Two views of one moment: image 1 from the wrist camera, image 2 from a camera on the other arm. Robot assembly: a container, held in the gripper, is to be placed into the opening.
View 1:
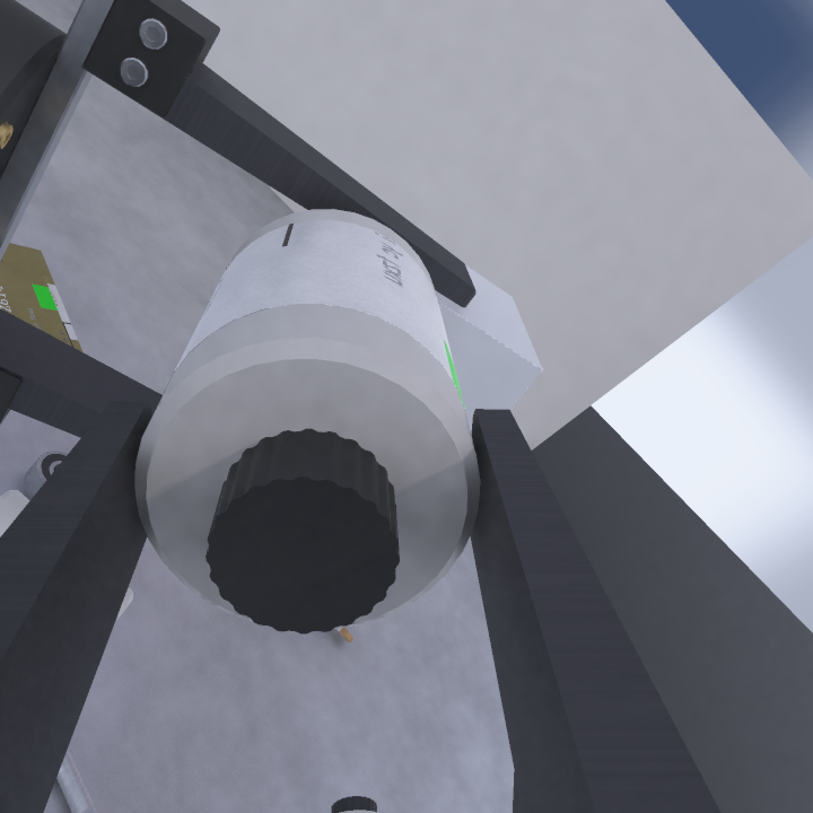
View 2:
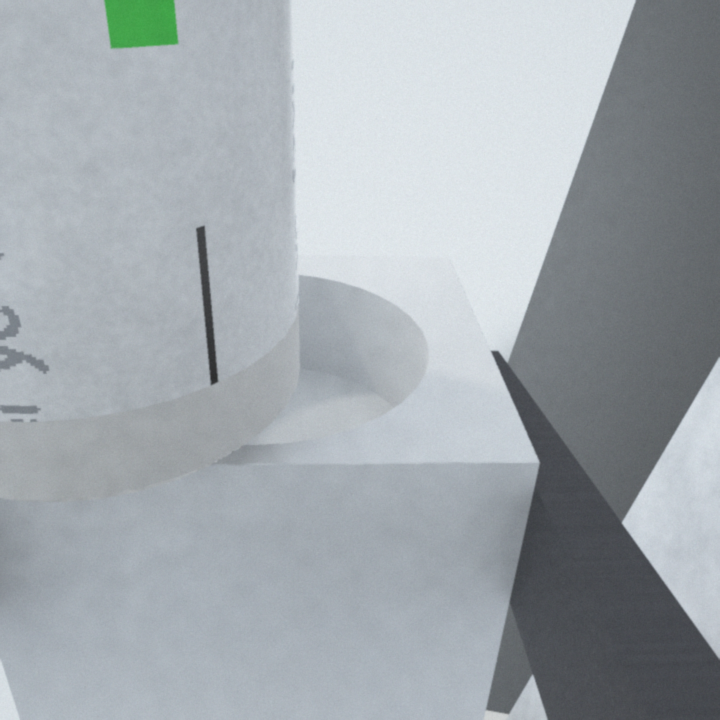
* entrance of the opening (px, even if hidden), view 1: (342, 408)
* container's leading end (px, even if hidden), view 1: (328, 316)
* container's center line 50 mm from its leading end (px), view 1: (317, 423)
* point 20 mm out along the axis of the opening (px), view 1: (338, 451)
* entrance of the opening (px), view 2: (261, 342)
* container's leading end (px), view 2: (109, 385)
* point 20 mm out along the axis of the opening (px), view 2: (258, 210)
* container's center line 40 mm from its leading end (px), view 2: (47, 36)
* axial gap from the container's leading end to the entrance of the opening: 2 mm
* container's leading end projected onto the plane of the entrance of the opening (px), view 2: (111, 400)
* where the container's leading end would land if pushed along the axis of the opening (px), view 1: (329, 312)
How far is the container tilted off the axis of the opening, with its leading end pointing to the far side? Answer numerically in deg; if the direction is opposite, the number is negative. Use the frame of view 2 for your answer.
-0.8
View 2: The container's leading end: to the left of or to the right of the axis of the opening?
left
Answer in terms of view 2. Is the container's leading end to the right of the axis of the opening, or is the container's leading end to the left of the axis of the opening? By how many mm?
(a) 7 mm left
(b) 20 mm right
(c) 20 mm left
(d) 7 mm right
c
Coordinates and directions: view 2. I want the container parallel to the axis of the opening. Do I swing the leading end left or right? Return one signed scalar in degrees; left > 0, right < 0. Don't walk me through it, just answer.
1.1
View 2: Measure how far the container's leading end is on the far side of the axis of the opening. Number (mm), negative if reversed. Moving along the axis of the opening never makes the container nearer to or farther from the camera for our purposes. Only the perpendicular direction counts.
-12
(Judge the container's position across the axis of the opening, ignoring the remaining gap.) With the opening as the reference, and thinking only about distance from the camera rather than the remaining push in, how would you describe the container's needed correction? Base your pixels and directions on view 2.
Further from the camera
